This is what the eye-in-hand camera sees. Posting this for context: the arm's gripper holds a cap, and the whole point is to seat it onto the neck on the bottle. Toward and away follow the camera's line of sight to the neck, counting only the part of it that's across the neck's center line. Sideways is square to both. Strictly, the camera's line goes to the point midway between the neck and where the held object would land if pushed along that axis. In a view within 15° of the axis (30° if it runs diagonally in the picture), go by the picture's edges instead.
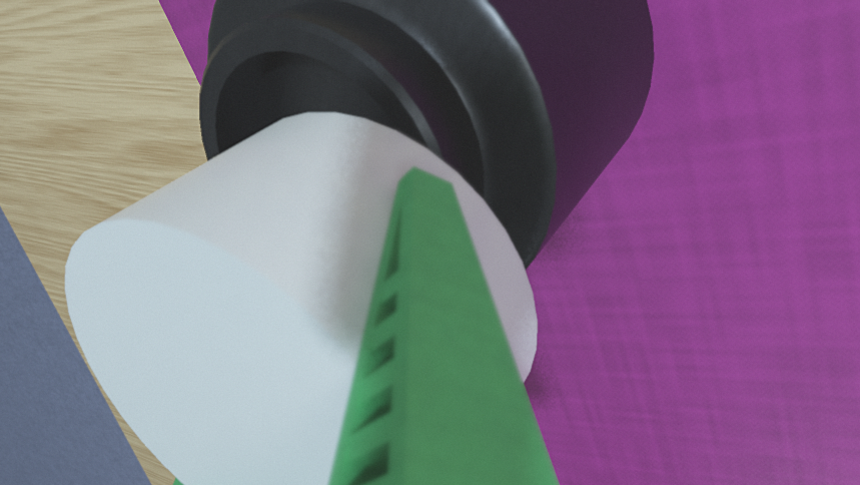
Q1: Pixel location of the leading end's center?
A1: [372, 282]
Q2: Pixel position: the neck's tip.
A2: [314, 178]
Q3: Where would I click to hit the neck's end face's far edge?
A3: [252, 239]
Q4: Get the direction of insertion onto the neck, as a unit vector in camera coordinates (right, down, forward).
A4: [0.47, -0.52, 0.71]
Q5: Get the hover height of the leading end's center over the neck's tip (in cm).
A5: 0.6 cm
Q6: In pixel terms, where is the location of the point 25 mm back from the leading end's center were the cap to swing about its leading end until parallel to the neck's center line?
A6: [256, 393]
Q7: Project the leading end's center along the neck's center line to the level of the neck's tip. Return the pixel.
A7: [396, 260]
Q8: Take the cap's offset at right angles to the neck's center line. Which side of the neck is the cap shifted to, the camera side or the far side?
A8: The camera side, 2 mm.
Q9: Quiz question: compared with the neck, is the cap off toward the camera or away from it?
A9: Toward it
